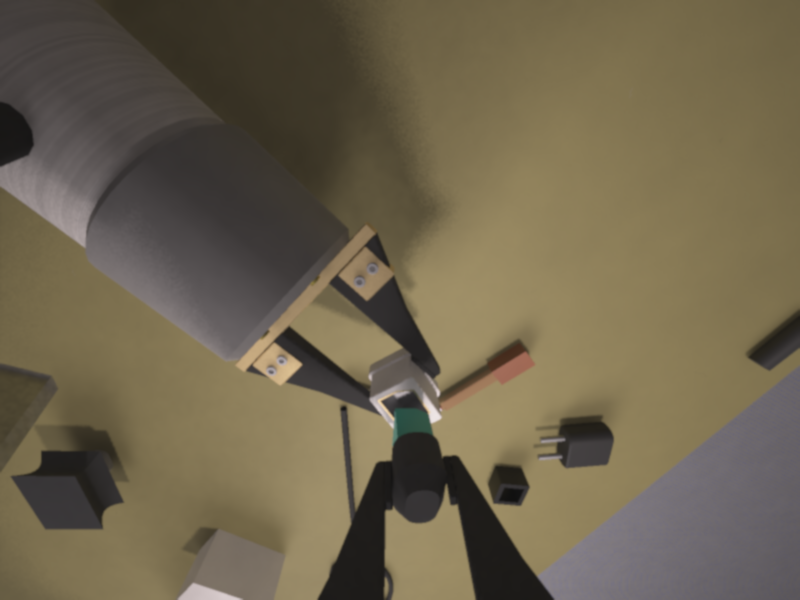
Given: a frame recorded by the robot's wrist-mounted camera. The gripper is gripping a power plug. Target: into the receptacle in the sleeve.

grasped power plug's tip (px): x=410, y=426
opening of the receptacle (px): x=406, y=408
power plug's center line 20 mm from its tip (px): x=415, y=465
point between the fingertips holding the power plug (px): x=417, y=461
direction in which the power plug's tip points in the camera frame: [-0.08, -0.38, 0.92]
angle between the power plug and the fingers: 3.3°
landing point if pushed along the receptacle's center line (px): x=409, y=412
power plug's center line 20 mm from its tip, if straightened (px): x=413, y=466
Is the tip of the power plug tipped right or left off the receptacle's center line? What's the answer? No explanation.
left
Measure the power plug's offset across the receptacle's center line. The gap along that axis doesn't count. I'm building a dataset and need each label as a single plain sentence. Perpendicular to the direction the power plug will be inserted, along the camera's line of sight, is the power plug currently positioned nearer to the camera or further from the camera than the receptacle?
It is positioned further from the camera.
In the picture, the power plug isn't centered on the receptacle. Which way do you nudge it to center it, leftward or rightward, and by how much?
Leftward, 1.3 mm
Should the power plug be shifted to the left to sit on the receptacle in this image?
Yes
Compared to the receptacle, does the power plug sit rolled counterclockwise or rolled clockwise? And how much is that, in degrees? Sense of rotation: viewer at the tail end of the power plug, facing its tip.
34.9° clockwise
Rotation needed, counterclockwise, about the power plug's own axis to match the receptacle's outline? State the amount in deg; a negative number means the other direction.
34.9
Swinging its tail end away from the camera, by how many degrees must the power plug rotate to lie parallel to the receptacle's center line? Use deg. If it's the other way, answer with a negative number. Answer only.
1.5
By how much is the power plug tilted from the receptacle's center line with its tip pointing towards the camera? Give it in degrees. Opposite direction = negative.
-1.5
